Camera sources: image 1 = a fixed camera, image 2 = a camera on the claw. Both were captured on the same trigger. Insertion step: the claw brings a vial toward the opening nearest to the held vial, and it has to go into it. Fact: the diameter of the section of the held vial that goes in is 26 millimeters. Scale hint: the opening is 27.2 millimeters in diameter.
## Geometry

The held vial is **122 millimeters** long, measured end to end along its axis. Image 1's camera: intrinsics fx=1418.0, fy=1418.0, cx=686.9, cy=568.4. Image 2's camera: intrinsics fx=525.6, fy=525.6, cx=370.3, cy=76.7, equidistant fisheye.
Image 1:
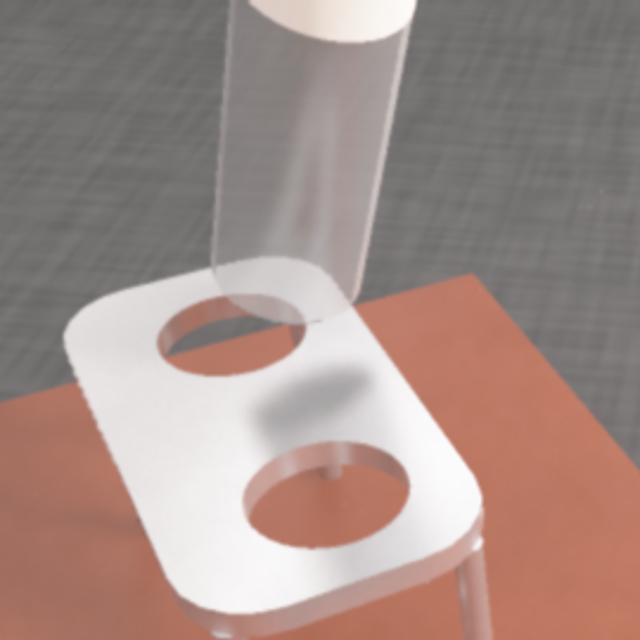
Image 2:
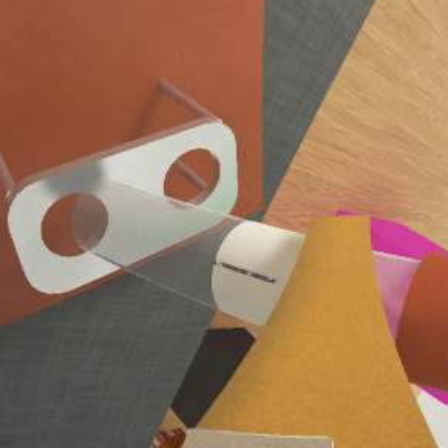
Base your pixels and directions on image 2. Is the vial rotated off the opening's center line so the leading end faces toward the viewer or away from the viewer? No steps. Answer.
Away
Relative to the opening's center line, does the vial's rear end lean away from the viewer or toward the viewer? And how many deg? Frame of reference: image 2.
3.6 degrees toward
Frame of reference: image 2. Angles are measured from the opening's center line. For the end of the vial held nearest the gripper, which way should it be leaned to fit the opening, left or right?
left
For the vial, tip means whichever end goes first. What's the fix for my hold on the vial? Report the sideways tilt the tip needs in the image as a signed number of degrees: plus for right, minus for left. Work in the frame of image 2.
19.9°
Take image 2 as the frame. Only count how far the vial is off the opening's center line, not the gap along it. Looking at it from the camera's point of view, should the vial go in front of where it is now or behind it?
behind
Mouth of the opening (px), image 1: (232, 333)
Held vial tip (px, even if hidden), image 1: (286, 273)
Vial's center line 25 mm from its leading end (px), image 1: (300, 167)
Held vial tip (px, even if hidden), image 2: (100, 215)
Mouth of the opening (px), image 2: (75, 225)
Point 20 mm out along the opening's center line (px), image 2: (96, 257)
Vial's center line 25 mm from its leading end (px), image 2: (150, 235)
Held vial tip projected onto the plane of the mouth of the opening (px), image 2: (85, 195)
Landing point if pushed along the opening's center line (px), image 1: (299, 336)
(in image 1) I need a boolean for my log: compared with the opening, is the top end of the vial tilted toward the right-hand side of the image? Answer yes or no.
yes
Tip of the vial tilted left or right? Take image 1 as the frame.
Left
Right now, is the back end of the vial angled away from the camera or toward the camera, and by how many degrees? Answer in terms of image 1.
Toward the camera, 16.0 degrees
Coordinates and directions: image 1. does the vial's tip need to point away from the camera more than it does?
no
